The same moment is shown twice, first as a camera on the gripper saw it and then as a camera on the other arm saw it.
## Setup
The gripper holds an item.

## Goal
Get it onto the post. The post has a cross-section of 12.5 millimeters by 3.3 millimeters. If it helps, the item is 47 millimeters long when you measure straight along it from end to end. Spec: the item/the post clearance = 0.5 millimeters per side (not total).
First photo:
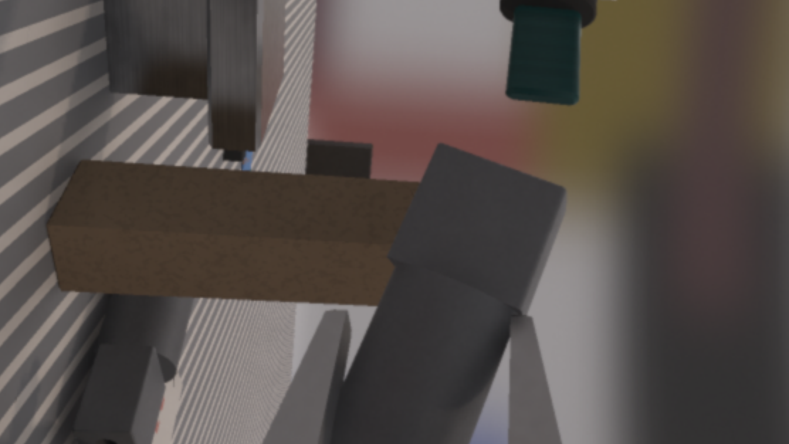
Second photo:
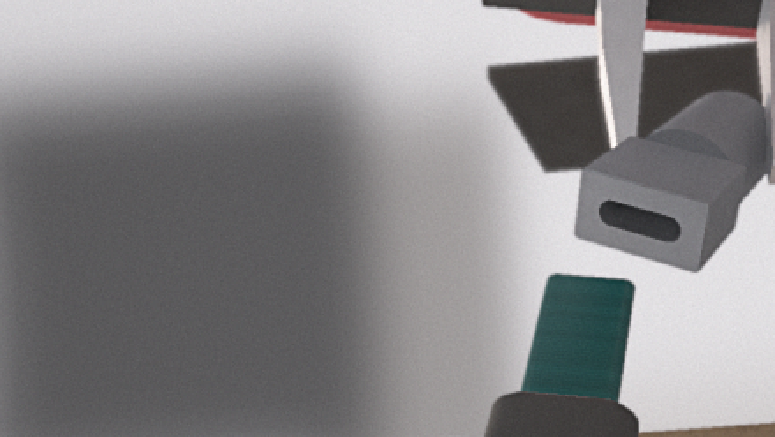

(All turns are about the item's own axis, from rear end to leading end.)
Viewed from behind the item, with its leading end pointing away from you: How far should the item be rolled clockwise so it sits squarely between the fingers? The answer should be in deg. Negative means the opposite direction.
3

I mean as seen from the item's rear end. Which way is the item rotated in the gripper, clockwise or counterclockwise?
Counterclockwise

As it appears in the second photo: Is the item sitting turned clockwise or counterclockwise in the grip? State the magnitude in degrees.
Clockwise, 3°

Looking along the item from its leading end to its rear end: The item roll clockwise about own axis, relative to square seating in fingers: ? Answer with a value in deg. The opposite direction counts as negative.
3
